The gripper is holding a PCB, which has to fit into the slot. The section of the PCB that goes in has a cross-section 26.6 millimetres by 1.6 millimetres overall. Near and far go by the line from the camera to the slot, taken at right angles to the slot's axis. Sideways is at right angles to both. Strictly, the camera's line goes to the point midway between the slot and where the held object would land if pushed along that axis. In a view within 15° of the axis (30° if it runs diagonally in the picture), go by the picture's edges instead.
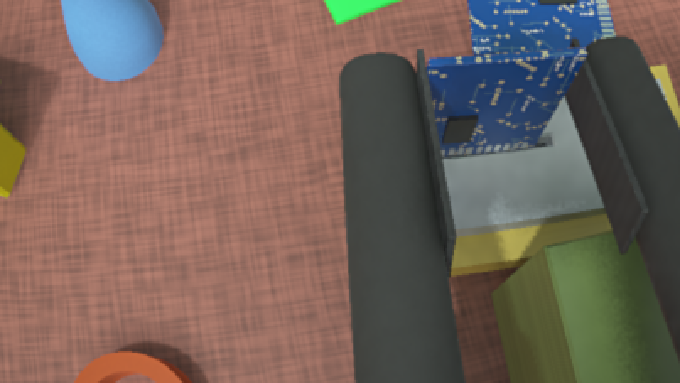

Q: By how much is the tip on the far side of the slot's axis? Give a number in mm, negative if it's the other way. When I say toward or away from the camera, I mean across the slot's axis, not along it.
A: -5.8

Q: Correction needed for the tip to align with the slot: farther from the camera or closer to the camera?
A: Farther

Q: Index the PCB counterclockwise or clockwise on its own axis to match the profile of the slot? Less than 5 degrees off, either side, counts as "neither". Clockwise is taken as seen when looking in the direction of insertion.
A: neither

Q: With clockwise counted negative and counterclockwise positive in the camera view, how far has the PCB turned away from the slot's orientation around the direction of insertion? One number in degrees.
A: -2°

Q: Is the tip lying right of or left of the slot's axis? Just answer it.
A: Left

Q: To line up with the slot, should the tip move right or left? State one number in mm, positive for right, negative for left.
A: 4.1
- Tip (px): [474, 150]
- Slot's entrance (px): [495, 146]
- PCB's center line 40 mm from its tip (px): [507, 64]
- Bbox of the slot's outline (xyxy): [434, 134, 553, 159]
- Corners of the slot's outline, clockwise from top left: [434, 147], [551, 134], [553, 144], [436, 159]
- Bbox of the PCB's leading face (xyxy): [412, 141, 533, 158]
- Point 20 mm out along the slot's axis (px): [511, 111]
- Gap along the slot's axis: 7.1 mm
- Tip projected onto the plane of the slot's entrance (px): [469, 161]
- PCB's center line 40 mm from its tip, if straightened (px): [507, 64]
